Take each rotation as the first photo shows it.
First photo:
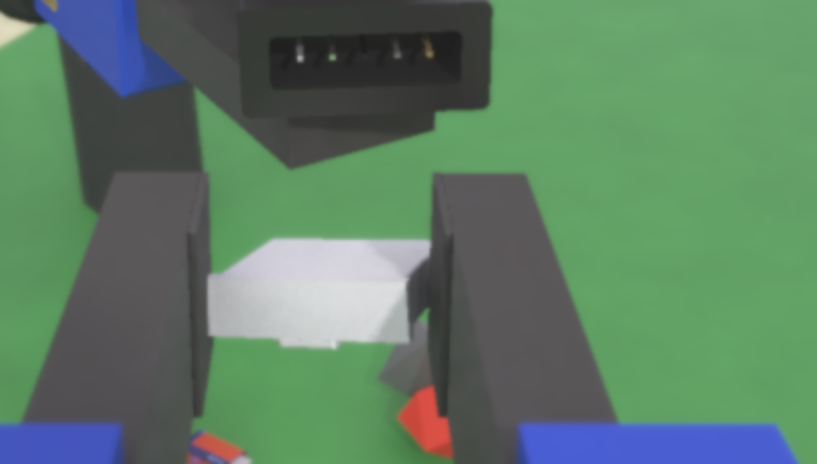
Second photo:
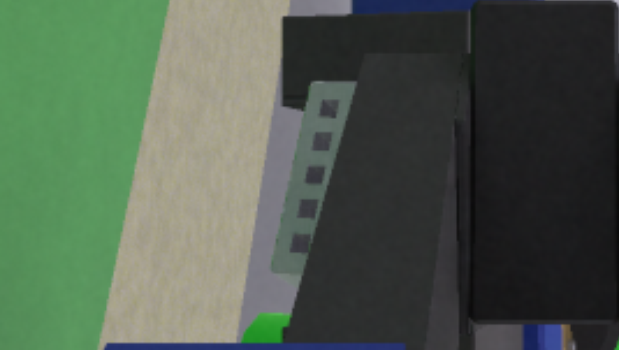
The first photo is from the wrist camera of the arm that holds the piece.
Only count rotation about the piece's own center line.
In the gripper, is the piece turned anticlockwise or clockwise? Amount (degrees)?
anticlockwise, 4°
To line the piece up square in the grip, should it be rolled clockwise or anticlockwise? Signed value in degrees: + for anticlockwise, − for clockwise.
-4
